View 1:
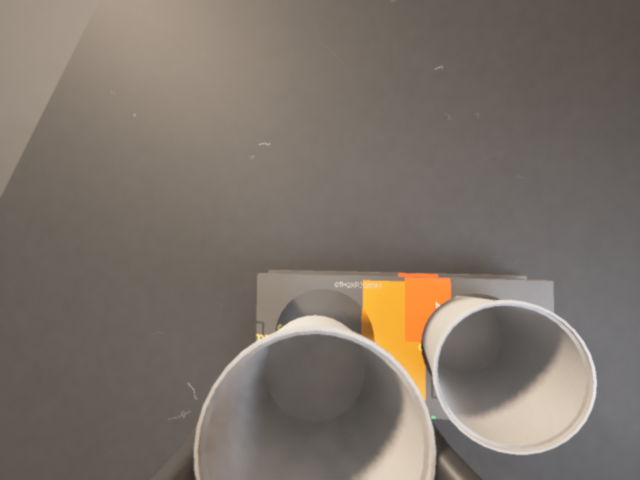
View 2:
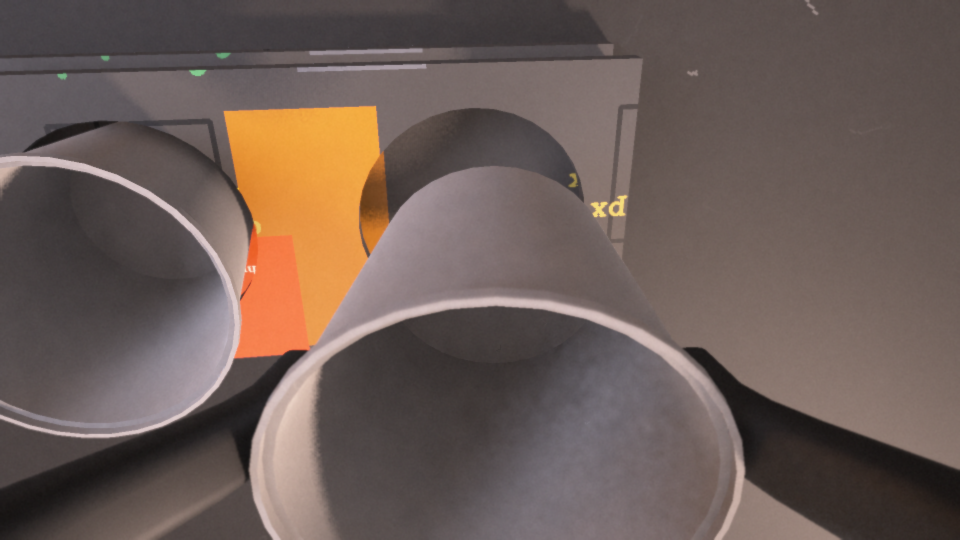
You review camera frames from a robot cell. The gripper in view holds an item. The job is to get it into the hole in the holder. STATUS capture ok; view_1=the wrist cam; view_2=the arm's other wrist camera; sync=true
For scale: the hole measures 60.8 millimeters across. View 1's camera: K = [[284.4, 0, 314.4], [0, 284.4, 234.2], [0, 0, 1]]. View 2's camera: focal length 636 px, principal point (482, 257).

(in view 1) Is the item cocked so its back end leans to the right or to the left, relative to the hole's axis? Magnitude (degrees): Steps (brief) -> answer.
Leading end at (314, 368)
50 mm back along its center line: (314, 430)
If it were straight, that would be at (293, 437)
The difference has a component of 18.2 px to the right
At about 3.3 px/mm, that's 18.2 / 3.3 = 5.5 mm
Its back end leans asin(5.5 / 50) = 6° that way, so its leading end points to the left
Final answer: 6° right
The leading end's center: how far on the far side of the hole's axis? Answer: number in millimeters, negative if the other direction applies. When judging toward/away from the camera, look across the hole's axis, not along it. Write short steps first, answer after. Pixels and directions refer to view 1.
View 1: leading end at (314, 368), hole at (323, 339)
View 2: leading end at (493, 273), hole at (473, 220)
Let g be the gap along the axis, d the offset away from view 1's camera, and s the offset to the right in view 1
s ≈ 0.1 mm
In view 1 it looks 13.9 mm out along the axis: 0.32 g + 0.95 d = 13.9
In view 2 it looks 12.2 mm out along the axis: 0.41 g - 0.79 d - 0.45 s = 12.2
Solving: g = 35.2 mm, d = 2.8 mm
Final answer: 2.8
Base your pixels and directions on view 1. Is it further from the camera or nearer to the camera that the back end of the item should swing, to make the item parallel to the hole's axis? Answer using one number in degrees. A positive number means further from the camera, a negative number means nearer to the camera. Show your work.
If it were straight, the item would be seen about 24° from end-on
It's seen about 20° from end-on
Its back end leans 24 - 20 = 4° nearer to the camera, so its leading end points further from the camera
Final answer: 4
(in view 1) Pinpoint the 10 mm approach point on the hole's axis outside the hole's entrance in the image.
(321, 345)
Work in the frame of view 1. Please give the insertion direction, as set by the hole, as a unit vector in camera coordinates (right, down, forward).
[0.13, 0.04, 0.99]
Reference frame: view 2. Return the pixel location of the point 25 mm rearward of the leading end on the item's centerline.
(494, 344)
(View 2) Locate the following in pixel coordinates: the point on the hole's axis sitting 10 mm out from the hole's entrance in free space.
(477, 236)
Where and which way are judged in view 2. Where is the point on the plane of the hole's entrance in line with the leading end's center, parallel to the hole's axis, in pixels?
(476, 211)
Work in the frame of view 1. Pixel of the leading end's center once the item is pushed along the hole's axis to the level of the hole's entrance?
(322, 343)
